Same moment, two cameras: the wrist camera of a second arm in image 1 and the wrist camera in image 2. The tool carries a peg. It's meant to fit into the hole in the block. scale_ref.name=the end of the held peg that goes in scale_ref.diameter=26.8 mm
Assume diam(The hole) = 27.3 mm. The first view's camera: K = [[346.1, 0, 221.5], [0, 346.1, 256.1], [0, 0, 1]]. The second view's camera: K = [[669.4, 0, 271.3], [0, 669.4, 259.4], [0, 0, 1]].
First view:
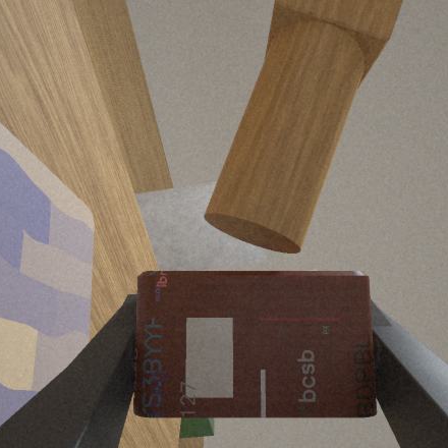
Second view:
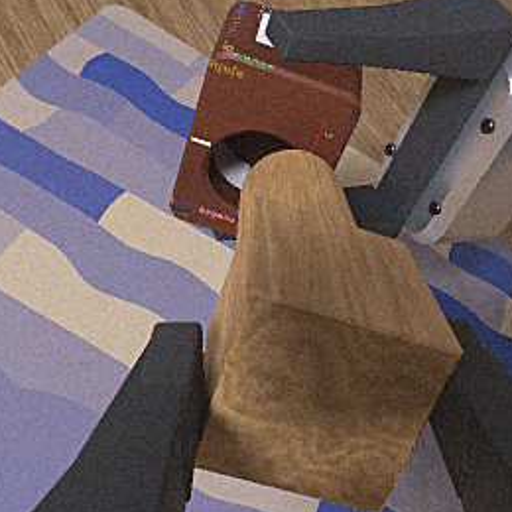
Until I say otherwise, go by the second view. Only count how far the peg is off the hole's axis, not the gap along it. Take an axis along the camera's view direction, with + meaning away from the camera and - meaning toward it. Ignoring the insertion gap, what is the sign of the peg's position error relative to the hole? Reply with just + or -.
-
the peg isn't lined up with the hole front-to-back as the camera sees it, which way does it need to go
back, away from the camera
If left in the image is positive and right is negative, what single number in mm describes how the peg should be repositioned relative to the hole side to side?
+10 mm
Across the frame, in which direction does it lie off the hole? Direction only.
right
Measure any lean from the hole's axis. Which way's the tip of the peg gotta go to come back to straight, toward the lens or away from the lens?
Toward
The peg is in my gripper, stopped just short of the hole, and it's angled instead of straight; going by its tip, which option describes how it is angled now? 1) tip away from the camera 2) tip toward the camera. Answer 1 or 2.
1
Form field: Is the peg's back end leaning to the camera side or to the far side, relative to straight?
The back end leans 20° to the camera side.
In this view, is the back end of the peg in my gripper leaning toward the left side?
No
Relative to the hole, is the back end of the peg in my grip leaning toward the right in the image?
Yes
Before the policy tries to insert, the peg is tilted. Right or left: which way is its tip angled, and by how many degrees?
Left, 4 degrees
